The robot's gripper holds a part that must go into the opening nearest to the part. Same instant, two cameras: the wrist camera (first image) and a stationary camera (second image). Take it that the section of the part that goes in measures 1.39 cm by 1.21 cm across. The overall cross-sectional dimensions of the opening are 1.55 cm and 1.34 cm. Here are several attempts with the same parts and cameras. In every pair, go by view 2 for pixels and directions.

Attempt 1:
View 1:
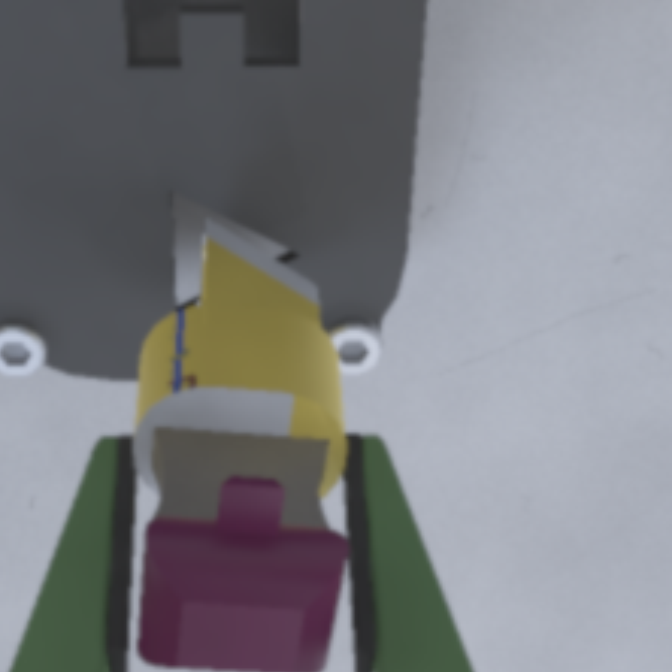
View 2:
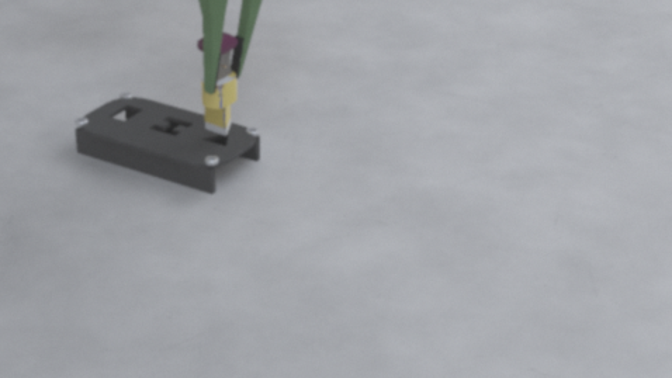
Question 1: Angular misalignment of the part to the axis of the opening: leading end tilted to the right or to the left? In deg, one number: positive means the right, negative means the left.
0
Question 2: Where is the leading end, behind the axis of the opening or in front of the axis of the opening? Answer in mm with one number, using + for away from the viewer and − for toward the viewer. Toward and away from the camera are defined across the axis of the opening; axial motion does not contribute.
2.1
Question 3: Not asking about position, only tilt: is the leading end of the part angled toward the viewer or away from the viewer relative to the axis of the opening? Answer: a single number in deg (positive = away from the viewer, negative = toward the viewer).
0
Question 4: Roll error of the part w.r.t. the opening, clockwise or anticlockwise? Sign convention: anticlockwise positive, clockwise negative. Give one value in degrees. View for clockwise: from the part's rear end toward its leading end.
-6
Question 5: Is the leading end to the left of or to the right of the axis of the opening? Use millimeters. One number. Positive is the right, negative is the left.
1.3
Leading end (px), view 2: (220, 129)
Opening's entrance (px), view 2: (218, 139)
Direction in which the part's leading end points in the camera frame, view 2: [-0.02, 0.85, 0.52]

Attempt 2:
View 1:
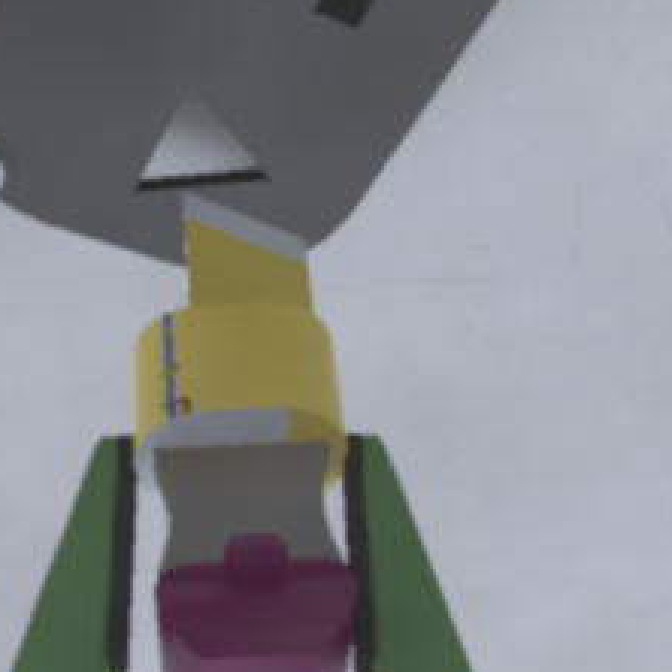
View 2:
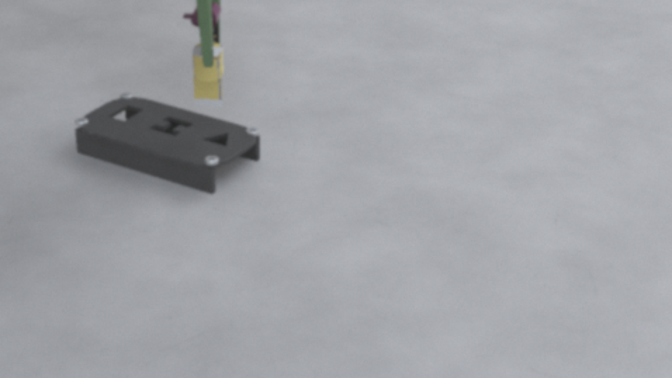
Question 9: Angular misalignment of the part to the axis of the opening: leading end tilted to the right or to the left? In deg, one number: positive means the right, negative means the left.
0
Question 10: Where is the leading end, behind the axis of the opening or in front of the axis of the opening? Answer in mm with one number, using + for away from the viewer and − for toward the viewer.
2.6
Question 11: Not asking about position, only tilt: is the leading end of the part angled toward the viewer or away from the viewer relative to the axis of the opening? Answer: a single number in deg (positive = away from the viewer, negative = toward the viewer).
0
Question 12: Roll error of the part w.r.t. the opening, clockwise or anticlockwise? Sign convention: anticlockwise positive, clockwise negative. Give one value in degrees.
26
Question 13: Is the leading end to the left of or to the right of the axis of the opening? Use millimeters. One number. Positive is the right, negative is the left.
-3.8
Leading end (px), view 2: (209, 103)
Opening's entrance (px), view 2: (218, 139)
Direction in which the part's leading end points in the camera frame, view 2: [-0.03, 0.85, 0.52]
